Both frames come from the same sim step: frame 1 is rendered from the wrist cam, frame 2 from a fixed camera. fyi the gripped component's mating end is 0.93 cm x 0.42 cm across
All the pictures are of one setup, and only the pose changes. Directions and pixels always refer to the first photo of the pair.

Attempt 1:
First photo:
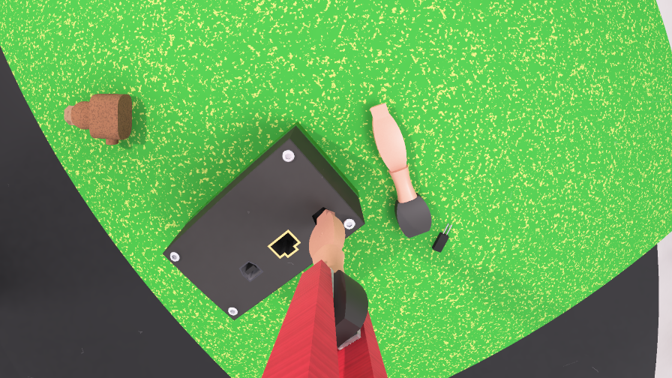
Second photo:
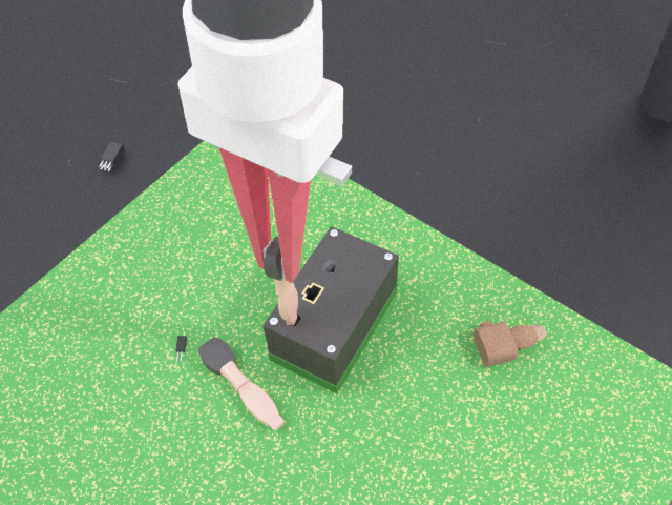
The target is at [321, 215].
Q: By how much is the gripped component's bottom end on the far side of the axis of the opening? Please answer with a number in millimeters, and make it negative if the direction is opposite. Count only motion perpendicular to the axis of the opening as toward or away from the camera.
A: +0.1
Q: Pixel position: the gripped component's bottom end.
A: [324, 216]

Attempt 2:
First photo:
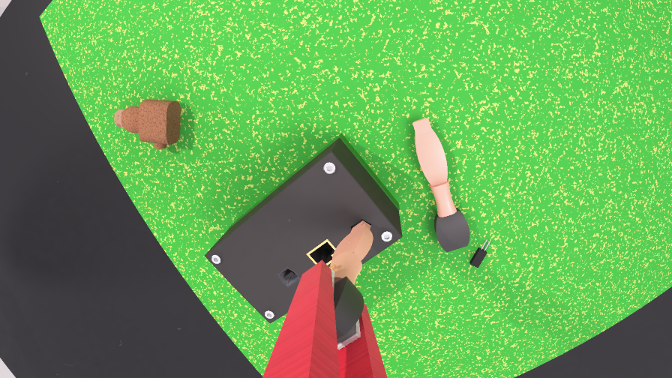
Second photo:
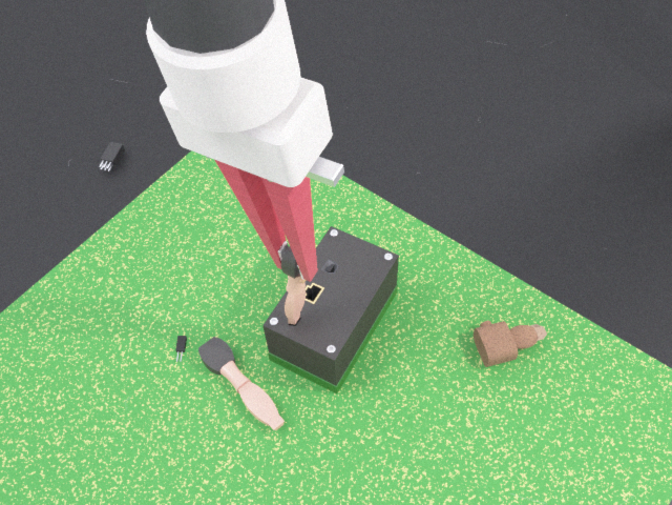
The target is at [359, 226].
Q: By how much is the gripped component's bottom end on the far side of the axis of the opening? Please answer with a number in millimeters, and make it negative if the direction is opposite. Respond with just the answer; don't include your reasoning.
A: -1.3
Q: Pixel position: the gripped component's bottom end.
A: [360, 227]

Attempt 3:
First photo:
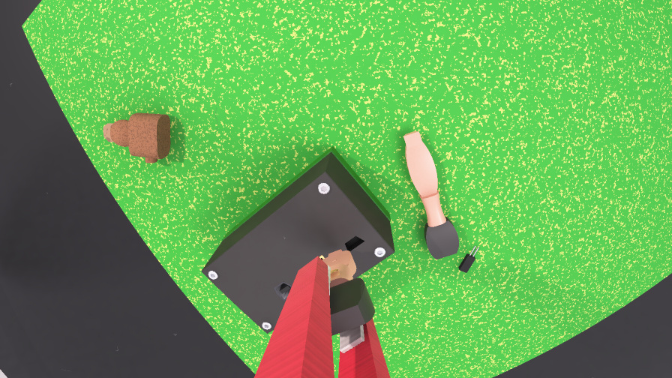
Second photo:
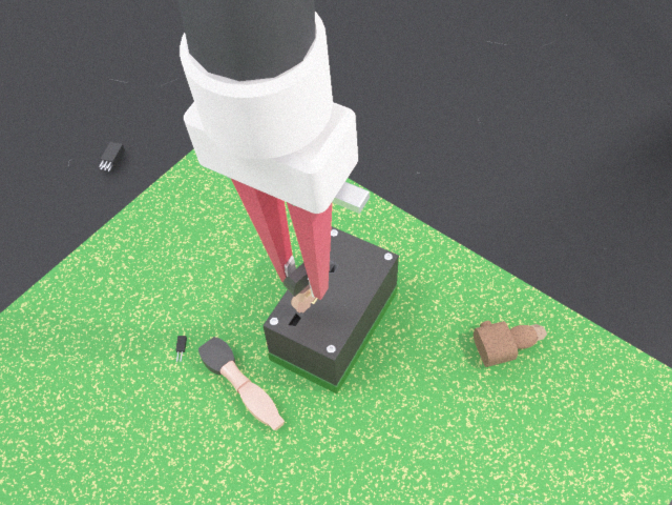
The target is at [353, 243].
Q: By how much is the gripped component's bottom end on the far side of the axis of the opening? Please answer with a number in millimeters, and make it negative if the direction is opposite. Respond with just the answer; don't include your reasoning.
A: +3.5
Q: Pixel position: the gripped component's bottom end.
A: [336, 255]

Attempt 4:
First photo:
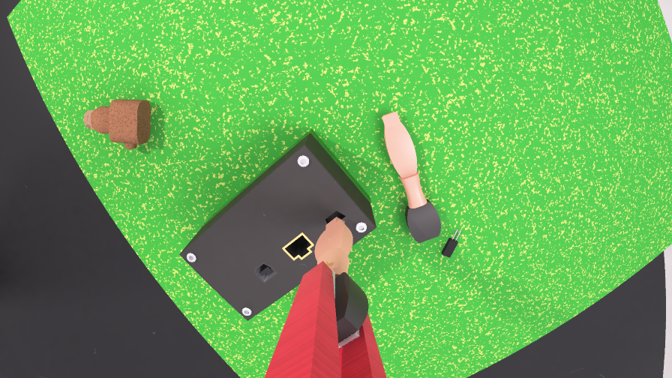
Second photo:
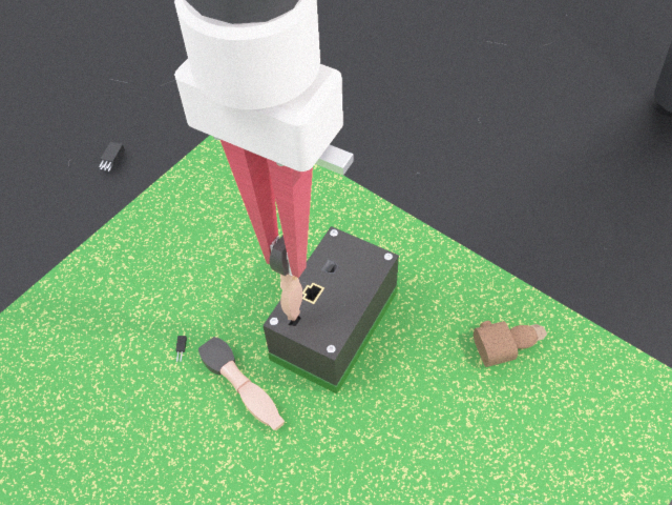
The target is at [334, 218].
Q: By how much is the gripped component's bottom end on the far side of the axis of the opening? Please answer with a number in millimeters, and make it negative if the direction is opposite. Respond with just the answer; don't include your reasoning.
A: 0.0
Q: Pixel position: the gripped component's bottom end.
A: [334, 223]

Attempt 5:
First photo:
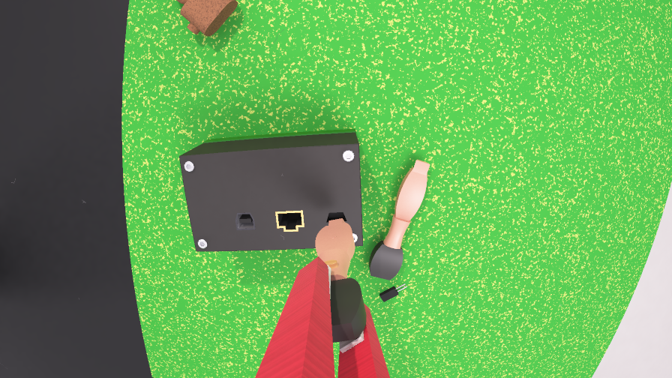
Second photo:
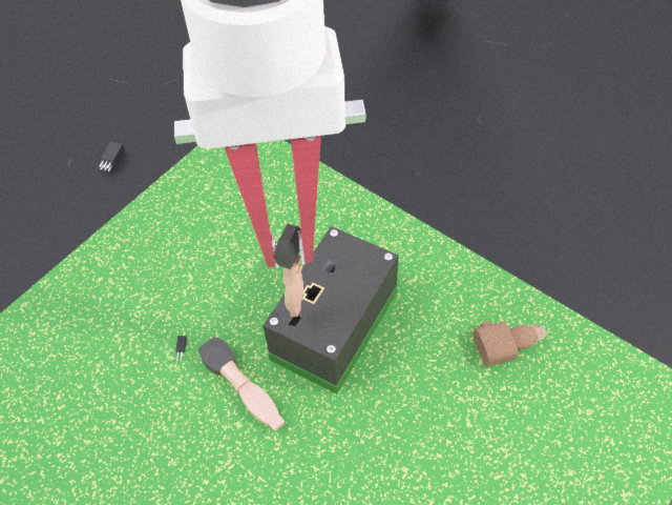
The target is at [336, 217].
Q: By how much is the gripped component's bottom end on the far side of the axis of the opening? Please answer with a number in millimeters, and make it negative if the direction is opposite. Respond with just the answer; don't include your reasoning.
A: -2.0
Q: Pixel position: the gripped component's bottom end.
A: [336, 223]
